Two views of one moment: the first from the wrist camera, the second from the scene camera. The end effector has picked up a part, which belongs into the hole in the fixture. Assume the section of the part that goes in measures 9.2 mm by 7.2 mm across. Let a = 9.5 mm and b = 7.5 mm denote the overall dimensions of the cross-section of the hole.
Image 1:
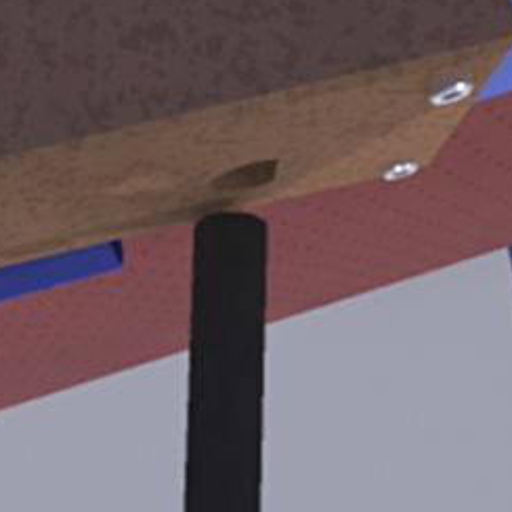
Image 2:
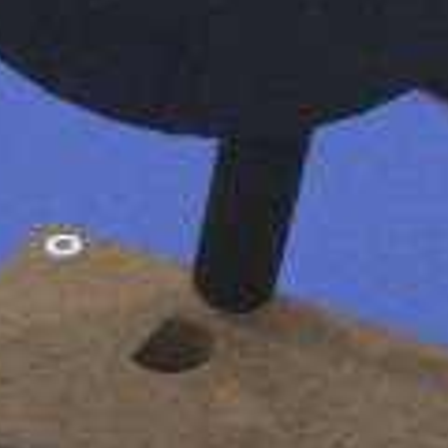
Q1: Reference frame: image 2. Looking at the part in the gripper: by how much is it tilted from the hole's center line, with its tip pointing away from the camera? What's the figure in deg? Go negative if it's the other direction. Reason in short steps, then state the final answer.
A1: If it were straight, the part would be seen about 53° from end-on
It's seen about 36° from end-on
Its back end leans 53 - 36 = 17° nearer to the camera, so its tip points further from the camera
So: 17

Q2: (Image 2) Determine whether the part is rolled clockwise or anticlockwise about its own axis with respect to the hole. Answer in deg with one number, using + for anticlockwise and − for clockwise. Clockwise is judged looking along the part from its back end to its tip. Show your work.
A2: Across its tip, its midline runs from [213, 256] to [253, 304]
Matched to the hole, that would run from [204, 264] to [262, 295]
So it's rolled about 25° clockwise
So: -25

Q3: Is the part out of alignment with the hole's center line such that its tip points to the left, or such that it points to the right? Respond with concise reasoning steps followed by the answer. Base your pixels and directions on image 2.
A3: Tip at [233, 280]
20 mm back along its center line: [258, 168]
If it were straight, that would be at [229, 125]
The difference has a component of 26.8 px to the right
At about 9.78 px/mm, that's 26.8 / 9.78 = 2.7 mm
Its back end leans asin(2.7 / 20) = 8° that way, so its tip points to the left
So: Left

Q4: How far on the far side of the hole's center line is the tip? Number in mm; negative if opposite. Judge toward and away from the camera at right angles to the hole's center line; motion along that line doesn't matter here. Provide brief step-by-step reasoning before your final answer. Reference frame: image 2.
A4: Image 2: tip at [233, 280], hole at [170, 345]
Image 1: tip at [232, 227], hole at [251, 176]
Let g be the gap along the axis, d the offset away from image 2's camera, and s the offset to the right in image 2
s ≈ 6.8 mm
In image 2 it looks 6.7 mm out along the axis: 0.78 g + 0.62 d - 0.01 s = 6.7
In image 1 it looks 5.0 mm out along the axis: 0.97 g + 0.24 d + 0.1 s = 5.0
Solving: g = 2.5 mm, d = 7.7 mm
So: 7.7

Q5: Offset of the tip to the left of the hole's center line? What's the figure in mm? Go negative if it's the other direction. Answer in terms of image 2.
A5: -6.8

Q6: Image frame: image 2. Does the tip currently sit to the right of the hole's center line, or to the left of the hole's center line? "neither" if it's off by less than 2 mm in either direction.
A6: Right
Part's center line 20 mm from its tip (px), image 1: [228, 395]
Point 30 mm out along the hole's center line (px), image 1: [316, 451]
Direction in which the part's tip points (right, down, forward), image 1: [0.03, -0.99, 0.16]
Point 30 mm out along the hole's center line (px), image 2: [161, 109]
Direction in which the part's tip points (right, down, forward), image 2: [-0.21, 0.51, 0.83]
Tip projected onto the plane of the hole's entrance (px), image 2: [233, 299]
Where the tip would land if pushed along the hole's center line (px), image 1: [227, 206]
